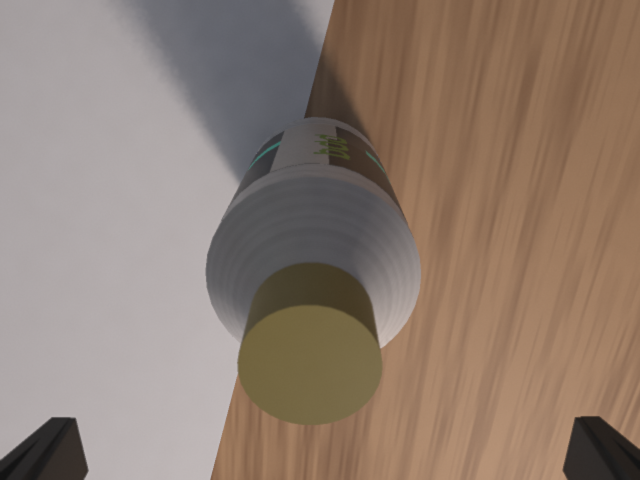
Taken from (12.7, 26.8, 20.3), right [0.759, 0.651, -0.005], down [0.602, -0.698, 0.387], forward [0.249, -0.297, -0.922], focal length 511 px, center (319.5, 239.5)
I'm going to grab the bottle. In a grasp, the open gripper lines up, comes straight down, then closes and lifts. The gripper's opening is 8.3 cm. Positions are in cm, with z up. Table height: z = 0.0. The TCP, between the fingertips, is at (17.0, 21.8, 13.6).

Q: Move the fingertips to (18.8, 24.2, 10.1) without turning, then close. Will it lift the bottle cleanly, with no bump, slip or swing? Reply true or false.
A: false

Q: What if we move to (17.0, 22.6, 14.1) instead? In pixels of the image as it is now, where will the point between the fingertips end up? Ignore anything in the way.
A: (357, 440)

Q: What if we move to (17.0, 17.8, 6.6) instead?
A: (242, 351)

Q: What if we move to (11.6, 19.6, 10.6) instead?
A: (60, 268)

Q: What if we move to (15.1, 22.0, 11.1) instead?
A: (260, 299)
